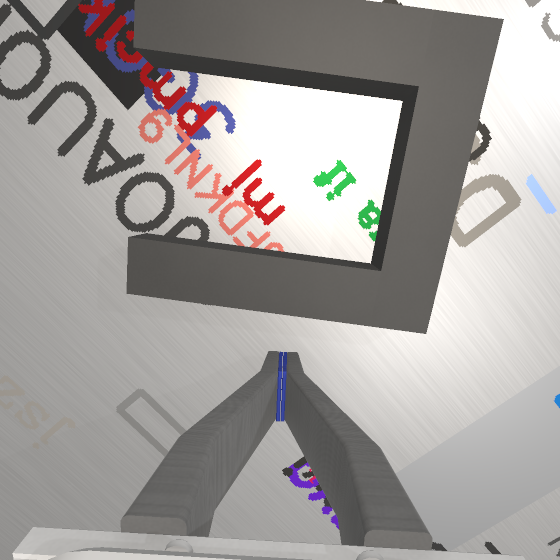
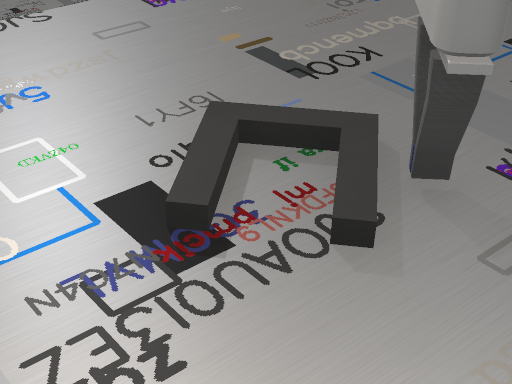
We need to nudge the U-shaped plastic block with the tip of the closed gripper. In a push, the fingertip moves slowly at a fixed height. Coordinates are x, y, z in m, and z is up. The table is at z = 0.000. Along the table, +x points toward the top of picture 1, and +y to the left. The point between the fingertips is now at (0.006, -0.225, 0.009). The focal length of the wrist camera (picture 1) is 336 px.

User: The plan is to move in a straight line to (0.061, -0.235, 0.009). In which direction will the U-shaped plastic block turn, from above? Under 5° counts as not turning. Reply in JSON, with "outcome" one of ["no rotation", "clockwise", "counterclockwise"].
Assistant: {"outcome": "no rotation"}
